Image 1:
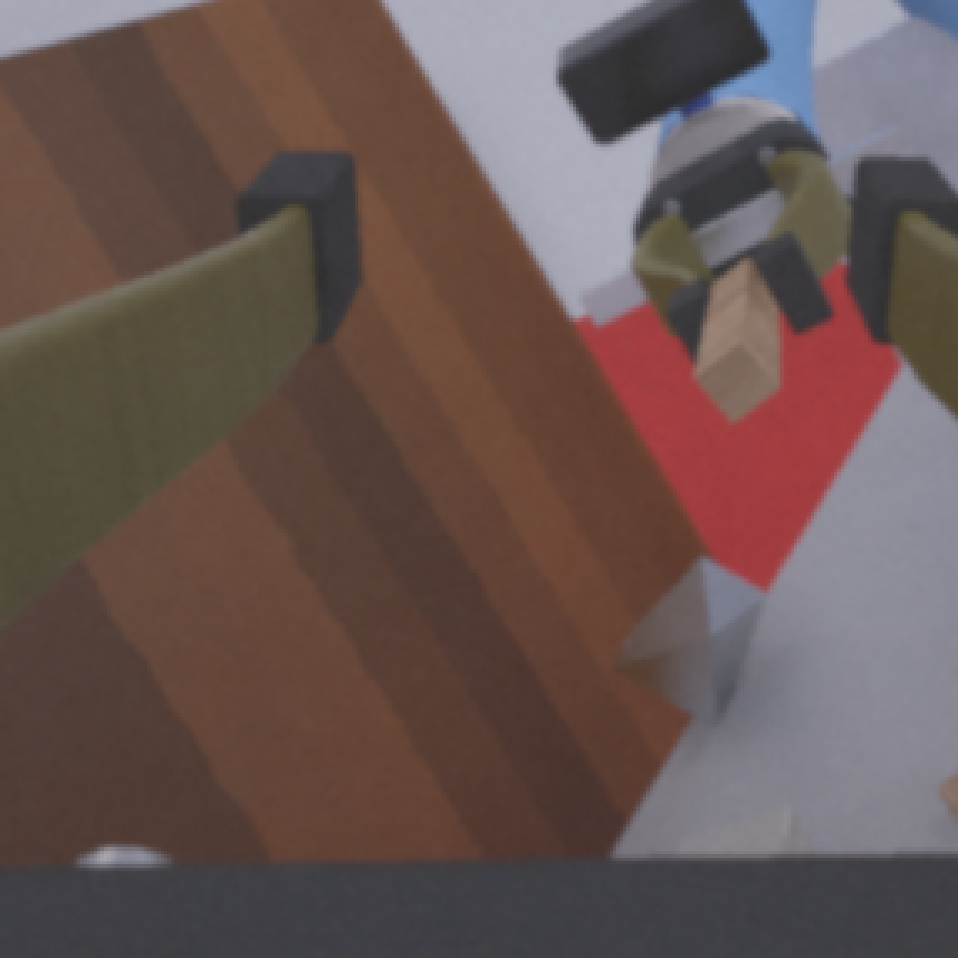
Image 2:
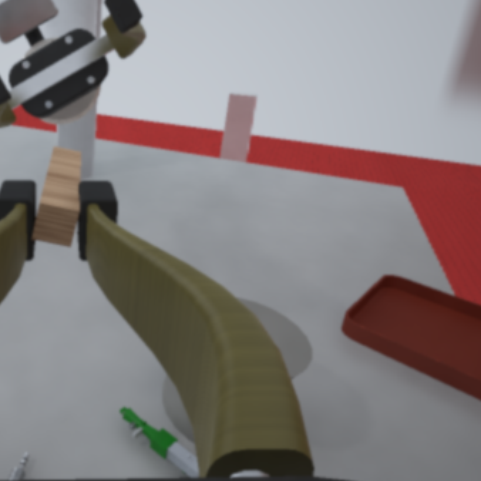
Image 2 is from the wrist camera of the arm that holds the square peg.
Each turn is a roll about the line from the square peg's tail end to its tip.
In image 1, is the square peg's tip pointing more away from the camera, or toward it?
Toward

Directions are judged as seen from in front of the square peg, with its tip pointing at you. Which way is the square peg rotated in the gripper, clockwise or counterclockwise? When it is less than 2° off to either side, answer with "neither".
Counterclockwise

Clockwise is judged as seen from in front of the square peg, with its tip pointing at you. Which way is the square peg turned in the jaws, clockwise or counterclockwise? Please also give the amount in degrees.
11.0° counterclockwise
